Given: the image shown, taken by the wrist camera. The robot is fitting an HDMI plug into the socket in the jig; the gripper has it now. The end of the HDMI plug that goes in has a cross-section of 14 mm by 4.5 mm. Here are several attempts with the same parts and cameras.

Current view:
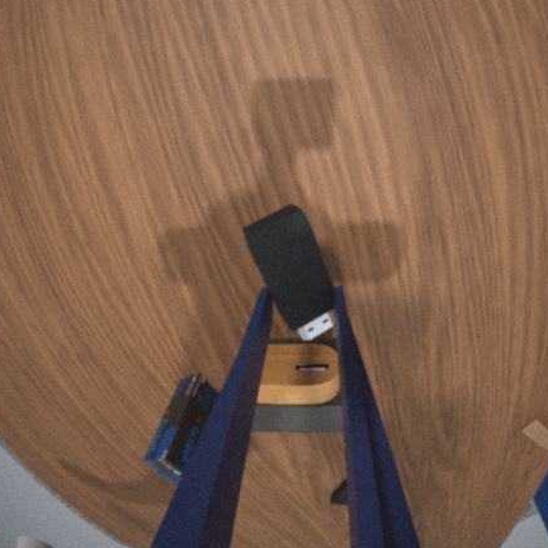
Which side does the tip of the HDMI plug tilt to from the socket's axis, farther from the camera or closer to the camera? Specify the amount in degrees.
farther, 8°

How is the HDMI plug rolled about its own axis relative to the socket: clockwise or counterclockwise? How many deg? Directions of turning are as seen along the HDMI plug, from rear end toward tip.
counterclockwise, 25°

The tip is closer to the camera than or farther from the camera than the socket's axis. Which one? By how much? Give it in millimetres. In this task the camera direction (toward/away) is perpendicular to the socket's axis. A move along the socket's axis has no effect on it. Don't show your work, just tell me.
closer, 7.8 mm

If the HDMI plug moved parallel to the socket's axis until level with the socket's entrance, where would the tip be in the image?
(320, 379)

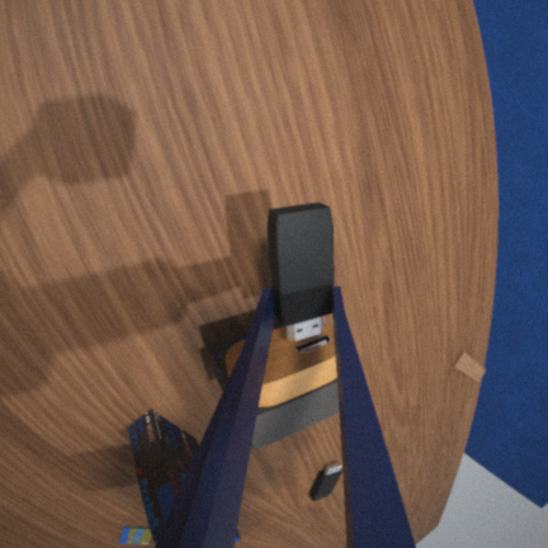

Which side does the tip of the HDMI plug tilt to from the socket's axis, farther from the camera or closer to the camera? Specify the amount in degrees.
0°

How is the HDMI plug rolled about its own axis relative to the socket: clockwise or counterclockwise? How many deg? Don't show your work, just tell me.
clockwise, 6°

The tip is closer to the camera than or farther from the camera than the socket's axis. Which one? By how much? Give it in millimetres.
closer, 3.2 mm

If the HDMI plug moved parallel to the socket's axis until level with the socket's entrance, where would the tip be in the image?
(306, 349)

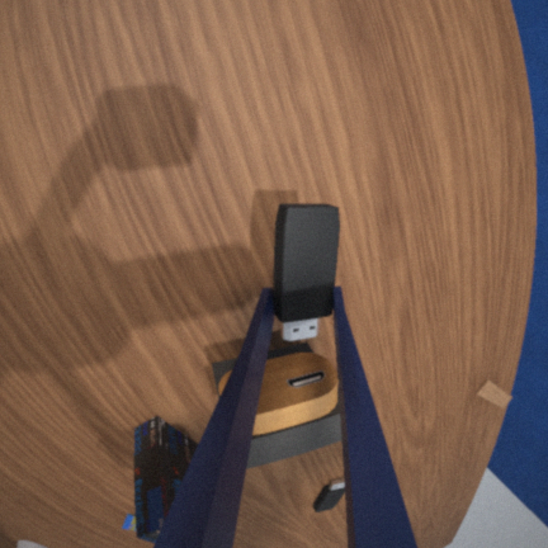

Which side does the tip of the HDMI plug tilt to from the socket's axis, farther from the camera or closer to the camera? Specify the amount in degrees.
closer, 5°

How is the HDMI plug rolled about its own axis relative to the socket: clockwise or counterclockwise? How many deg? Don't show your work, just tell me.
counterclockwise, 3°

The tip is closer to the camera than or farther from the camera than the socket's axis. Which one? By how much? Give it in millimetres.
farther, 3.3 mm

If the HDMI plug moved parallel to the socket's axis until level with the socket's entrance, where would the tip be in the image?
(303, 374)

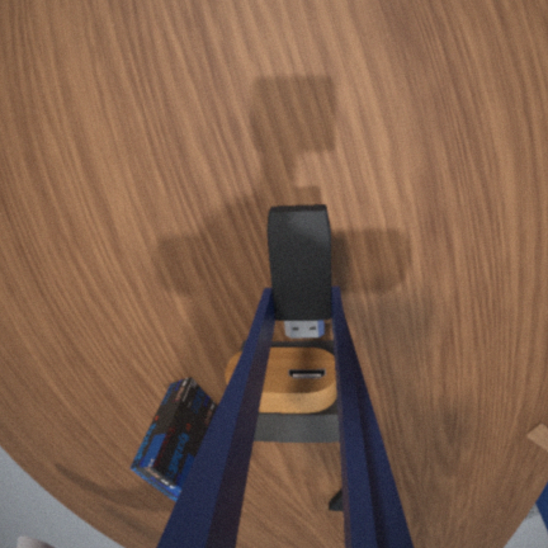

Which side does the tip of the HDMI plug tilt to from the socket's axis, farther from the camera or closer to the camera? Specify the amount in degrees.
0°

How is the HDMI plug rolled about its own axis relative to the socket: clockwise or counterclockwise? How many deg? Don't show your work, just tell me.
0°

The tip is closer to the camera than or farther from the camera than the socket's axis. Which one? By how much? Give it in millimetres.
0.0 mm

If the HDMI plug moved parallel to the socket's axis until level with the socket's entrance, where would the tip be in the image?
(307, 373)

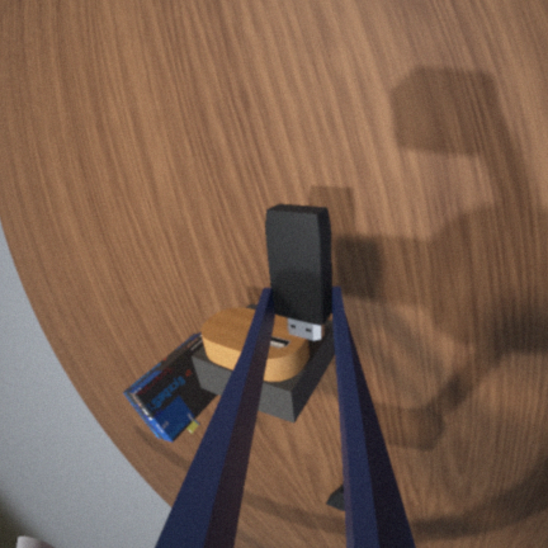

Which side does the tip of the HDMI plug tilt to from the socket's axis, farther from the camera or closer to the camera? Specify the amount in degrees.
0°

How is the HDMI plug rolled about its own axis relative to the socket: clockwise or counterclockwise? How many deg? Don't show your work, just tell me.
clockwise, 2°

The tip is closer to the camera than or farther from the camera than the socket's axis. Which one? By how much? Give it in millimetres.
closer, 6.6 mm

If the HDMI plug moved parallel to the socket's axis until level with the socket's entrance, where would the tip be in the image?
(304, 348)

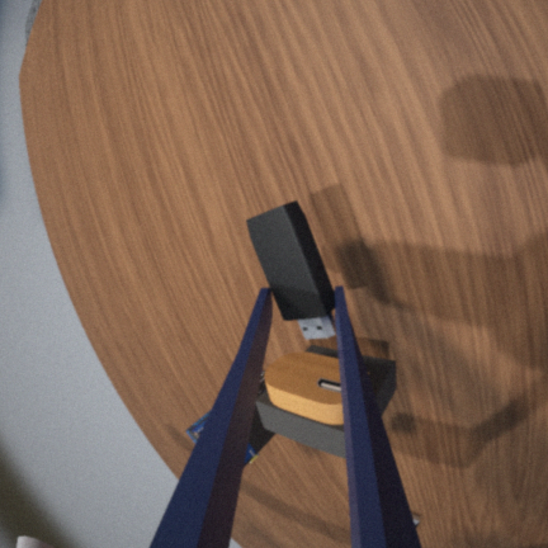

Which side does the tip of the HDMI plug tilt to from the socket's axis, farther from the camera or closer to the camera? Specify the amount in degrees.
closer, 9°

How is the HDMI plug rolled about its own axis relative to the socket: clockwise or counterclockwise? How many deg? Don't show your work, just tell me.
0°

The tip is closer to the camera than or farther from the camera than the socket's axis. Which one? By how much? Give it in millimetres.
closer, 3.1 mm

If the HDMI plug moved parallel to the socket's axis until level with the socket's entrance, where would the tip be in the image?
(328, 391)

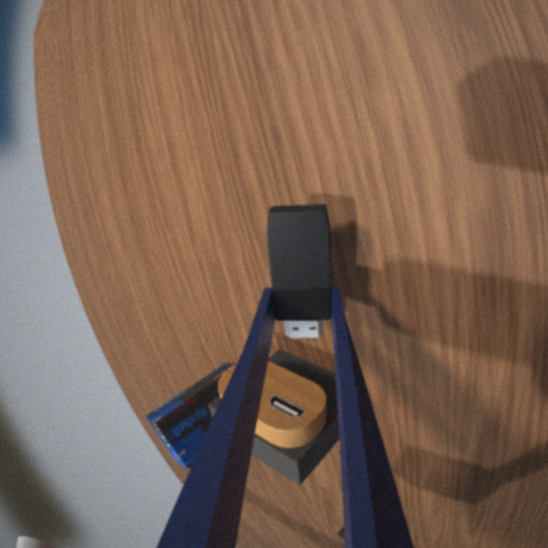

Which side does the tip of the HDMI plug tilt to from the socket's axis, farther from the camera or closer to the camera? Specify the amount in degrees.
0°

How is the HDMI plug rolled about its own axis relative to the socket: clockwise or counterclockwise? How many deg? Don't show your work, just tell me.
counterclockwise, 34°

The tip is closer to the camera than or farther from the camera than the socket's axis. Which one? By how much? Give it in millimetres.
farther, 12.8 mm

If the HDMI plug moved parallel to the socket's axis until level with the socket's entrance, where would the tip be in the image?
(307, 382)

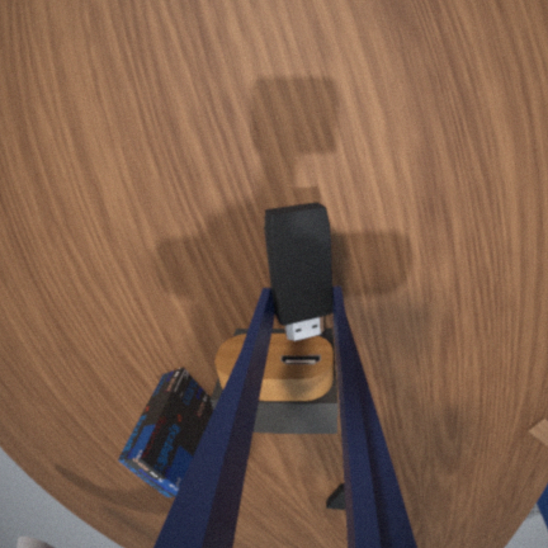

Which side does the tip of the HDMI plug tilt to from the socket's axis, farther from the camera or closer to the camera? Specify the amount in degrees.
0°

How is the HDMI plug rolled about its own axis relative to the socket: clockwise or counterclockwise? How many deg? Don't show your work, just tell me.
counterclockwise, 20°

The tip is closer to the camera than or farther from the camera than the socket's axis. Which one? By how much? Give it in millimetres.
farther, 1.4 mm

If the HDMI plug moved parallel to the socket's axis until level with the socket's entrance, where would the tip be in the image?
(306, 357)
